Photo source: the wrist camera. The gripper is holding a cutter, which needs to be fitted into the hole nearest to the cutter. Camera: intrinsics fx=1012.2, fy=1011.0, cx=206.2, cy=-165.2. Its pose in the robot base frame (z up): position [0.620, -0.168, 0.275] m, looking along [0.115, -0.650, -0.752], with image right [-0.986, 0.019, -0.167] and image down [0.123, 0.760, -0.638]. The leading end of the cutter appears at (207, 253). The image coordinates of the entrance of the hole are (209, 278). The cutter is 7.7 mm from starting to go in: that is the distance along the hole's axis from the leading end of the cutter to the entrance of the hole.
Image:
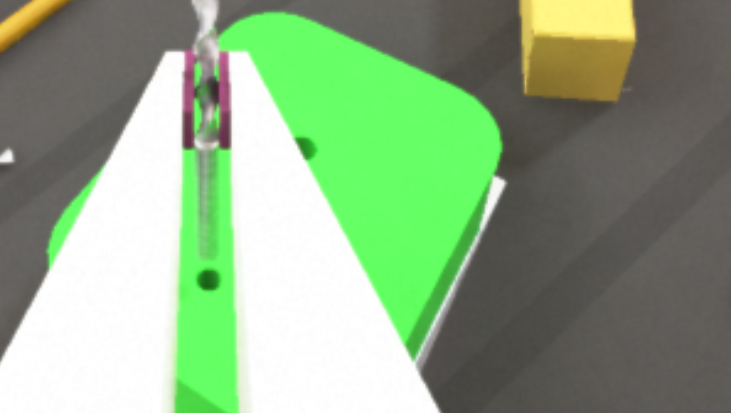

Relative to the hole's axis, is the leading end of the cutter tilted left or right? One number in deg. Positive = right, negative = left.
0

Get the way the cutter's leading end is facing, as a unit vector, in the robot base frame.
[0.16, 0.25, -0.96]

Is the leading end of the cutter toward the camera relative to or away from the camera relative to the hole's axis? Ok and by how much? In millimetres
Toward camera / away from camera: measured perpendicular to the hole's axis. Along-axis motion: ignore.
Toward, 0.6 mm

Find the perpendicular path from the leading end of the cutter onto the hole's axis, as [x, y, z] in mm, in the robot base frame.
[-0.1, -0.5, -0.2]

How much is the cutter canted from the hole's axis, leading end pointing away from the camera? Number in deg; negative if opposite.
0

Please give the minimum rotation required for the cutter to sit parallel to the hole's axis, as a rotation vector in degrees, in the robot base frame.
[0, 0, 0]
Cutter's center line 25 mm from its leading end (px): (206, 145)
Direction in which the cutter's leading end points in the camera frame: [0.01, 0.82, 0.57]
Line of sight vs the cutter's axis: 32°
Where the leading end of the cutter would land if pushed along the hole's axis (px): (208, 282)
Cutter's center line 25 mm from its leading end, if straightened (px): (207, 145)
